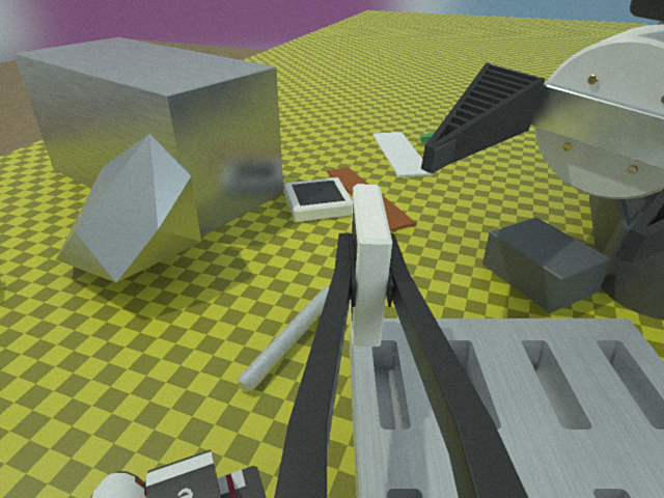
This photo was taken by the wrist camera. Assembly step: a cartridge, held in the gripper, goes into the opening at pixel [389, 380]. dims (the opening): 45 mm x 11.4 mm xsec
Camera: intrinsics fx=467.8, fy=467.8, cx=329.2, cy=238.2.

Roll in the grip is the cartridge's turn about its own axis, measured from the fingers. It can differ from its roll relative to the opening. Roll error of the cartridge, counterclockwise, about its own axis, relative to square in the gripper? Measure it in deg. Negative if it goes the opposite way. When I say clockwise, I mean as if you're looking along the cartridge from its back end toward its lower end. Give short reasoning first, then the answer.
Across its lower end, its midline runs from (352, 310) to (372, 310)
Square in the fingers, that would run from (352, 310) to (372, 310)
So it's rolled about 0°
So: 0

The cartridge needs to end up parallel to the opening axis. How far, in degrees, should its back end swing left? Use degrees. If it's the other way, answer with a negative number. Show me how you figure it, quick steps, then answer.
Lower end at (362, 310)
30 mm back along its center line: (367, 247)
If it were straight, that would be at (365, 248)
The difference has a component of 1.9 px right
At about 2.7 px/mm, that's 1.9 / 2.7 = 0.7 mm
Its back end leans asin(0.7 / 30) = 1° that way, so its lower end points left
So: 1

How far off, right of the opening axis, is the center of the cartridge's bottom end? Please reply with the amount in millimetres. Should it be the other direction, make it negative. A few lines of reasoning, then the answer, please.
Lower end at (362, 310), opening at (389, 380)
Gap along the axis ≈ 23.7 mm
Pushed straight in, it lands at (360, 352)
Its miss has a component of 30.7 px left
Scale that way ≈ 2.41 px/mm
Offset = 30.7 / 2.41 = 12.7 mm
So: -12.7

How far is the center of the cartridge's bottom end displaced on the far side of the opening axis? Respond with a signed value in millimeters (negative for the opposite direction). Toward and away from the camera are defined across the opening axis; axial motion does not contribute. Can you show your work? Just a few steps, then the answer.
Lower end at (362, 310), opening at (389, 380)
Gap along the axis ≈ 23.7 mm
Pushed straight in, it lands at (360, 352)
Its miss has a component of 25.2 px away from the camera
Scale that way ≈ 1.82 px/mm
Offset = 25.2 / 1.82 = 13.8 mm
So: 13.8

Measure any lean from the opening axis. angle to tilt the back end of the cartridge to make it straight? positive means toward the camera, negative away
+2°

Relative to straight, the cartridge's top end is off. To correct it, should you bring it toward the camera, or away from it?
toward
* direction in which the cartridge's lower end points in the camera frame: [-0.03, 0.86, 0.51]
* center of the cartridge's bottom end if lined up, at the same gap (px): (393, 337)
